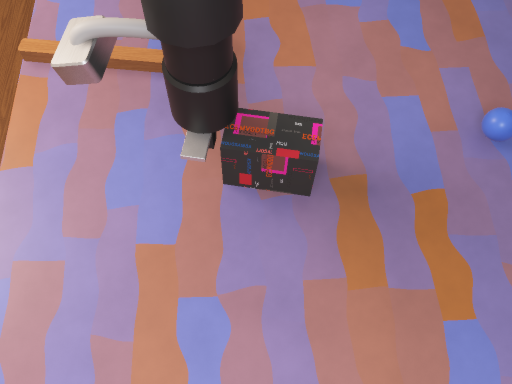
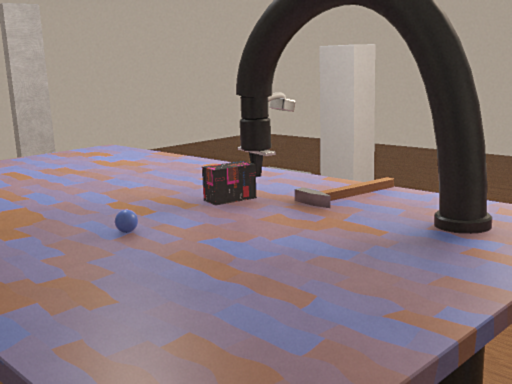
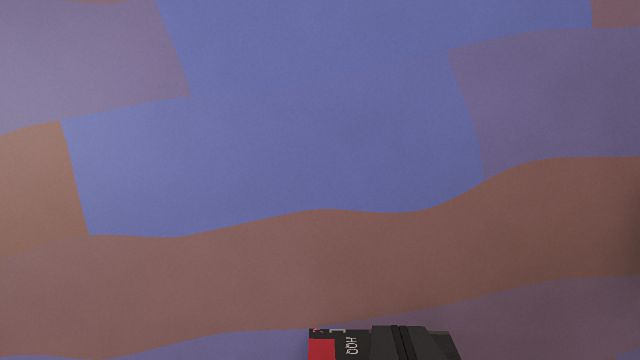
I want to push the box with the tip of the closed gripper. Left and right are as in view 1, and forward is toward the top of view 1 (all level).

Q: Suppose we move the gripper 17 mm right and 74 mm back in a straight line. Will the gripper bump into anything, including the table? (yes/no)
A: yes
